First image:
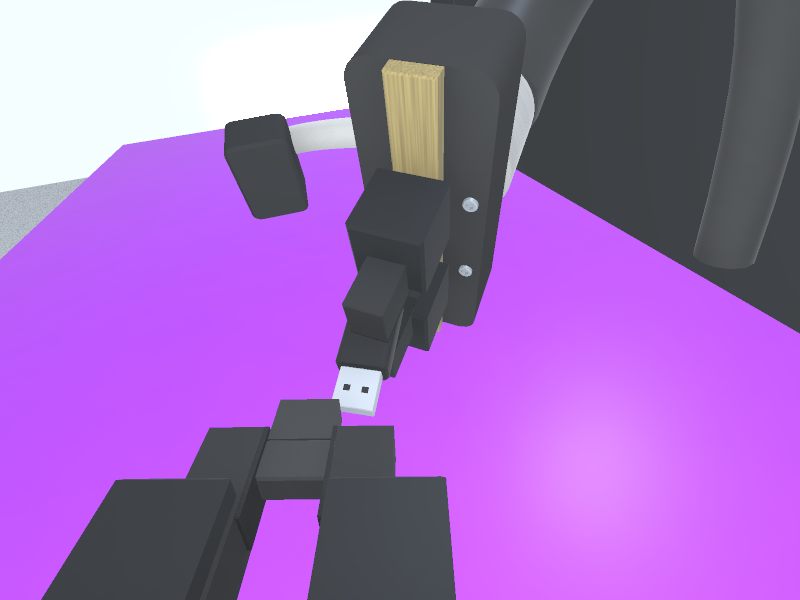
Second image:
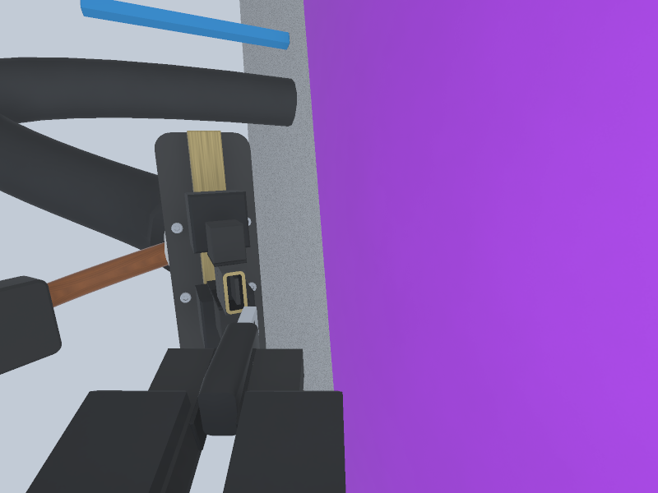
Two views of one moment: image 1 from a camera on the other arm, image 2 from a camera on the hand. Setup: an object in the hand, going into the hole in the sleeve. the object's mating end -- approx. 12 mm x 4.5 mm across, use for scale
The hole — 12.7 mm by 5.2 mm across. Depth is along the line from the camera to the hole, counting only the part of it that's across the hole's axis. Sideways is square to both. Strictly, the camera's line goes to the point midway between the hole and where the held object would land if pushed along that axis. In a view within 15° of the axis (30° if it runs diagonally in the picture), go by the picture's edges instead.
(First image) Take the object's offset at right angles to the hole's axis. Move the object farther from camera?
No
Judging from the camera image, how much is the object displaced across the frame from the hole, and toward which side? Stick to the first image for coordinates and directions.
10.8 mm toward the right
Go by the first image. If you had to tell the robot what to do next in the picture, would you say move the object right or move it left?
I'd say move it left.
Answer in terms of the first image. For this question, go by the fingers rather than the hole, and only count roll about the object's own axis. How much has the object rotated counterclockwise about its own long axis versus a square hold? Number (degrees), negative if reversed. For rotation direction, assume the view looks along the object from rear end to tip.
0
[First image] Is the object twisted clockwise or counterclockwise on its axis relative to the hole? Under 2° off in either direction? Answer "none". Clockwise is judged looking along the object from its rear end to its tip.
none
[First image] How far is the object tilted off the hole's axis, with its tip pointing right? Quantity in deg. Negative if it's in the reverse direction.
-5
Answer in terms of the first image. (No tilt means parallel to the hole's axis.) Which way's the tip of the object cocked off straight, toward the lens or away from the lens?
Away
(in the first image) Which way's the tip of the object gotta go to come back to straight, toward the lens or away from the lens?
Toward
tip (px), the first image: (352, 410)
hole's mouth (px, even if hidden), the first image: (311, 410)
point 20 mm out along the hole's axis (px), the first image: (323, 361)
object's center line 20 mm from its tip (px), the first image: (368, 347)
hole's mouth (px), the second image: (235, 292)
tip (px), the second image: (251, 321)
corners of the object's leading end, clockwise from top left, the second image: (243, 306), (256, 306), (259, 335), (246, 335)
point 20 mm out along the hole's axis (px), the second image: (247, 311)
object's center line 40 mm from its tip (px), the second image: (220, 410)
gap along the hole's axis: 3.4 mm
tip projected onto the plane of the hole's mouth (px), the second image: (249, 317)
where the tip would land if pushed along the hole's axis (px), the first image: (351, 420)
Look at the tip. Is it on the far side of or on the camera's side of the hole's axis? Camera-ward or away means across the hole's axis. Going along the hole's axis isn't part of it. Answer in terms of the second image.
far side
